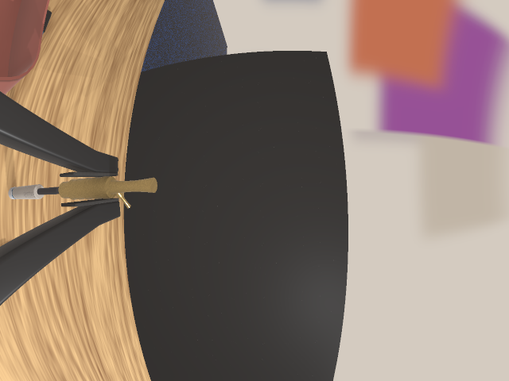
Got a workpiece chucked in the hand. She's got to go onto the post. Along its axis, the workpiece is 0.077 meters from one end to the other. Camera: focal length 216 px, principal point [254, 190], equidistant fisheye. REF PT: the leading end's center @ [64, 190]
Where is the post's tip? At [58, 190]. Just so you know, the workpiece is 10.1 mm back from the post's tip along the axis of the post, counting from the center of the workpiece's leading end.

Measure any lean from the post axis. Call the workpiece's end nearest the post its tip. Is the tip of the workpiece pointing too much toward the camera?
Yes
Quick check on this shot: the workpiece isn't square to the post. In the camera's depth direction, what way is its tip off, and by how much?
Toward the camera, 3.3°
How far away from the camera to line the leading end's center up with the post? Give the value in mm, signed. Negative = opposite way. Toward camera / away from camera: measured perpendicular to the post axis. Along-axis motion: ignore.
1.6
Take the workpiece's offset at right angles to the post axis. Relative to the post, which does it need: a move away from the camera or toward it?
away
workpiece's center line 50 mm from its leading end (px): [114, 187]
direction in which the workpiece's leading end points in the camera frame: [-1.00, 0.03, 0.03]
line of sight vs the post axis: 33.0°
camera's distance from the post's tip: 17.8 cm
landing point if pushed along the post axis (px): [57, 190]
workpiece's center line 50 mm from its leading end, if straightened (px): [111, 187]
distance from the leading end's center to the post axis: 1.6 mm
